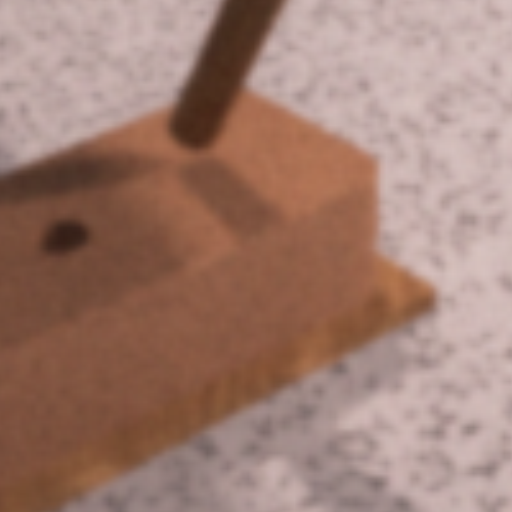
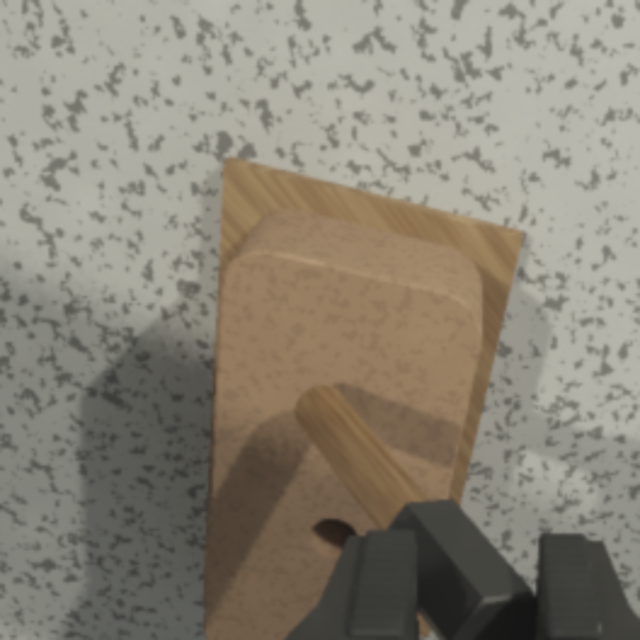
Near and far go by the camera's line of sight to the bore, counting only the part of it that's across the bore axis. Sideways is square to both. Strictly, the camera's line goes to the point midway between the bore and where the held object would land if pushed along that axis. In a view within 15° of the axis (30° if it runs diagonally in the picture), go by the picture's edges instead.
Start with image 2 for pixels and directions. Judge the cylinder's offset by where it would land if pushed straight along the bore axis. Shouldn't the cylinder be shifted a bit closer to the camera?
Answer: No

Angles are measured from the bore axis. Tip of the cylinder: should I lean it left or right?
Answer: Right.

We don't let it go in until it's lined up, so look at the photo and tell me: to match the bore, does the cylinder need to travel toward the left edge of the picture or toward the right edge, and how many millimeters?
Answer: Toward the right edge, 9 mm

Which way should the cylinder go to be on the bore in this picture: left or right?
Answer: right
